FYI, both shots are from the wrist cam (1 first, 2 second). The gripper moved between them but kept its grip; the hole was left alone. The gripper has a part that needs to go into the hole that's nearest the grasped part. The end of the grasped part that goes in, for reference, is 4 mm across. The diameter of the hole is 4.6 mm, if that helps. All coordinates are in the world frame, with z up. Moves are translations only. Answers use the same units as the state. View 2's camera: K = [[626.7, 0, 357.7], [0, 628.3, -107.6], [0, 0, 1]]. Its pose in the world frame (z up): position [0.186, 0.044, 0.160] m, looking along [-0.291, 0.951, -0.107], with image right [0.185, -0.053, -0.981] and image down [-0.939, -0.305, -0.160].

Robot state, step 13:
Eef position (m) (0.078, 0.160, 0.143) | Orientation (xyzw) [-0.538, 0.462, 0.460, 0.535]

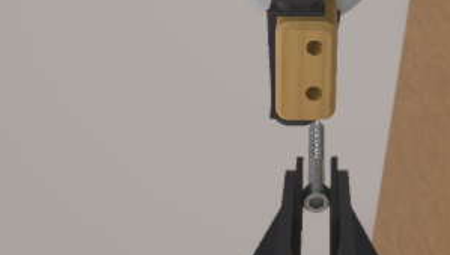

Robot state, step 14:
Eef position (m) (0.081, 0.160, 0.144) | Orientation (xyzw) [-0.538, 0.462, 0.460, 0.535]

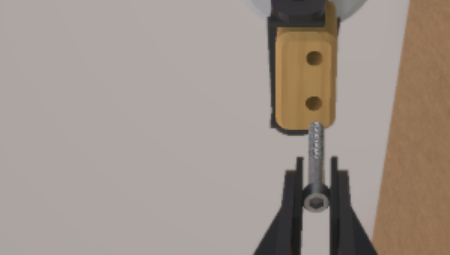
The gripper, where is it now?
(0.081, 0.160, 0.144)
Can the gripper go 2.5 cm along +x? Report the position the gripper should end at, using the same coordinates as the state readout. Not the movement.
(0.106, 0.160, 0.144)
